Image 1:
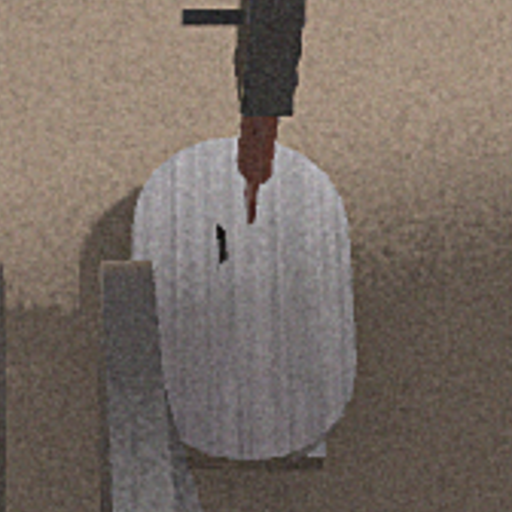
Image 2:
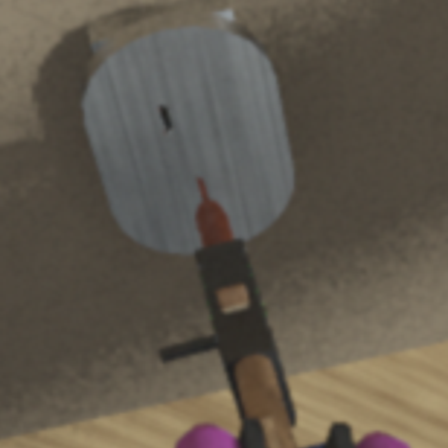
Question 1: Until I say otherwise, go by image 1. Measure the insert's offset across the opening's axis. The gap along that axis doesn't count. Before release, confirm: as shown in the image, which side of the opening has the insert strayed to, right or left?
Right
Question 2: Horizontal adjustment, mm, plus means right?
-2.6 mm
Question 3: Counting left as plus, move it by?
2.6 mm
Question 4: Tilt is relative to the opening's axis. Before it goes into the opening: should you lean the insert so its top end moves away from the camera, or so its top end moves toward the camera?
toward
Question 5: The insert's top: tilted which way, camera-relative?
Away from the camera.
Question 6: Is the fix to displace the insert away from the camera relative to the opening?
Yes
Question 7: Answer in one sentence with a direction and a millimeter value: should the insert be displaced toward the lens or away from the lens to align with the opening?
It should be displaced 1.8 mm away from the lens.
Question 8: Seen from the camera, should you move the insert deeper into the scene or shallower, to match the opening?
Deeper
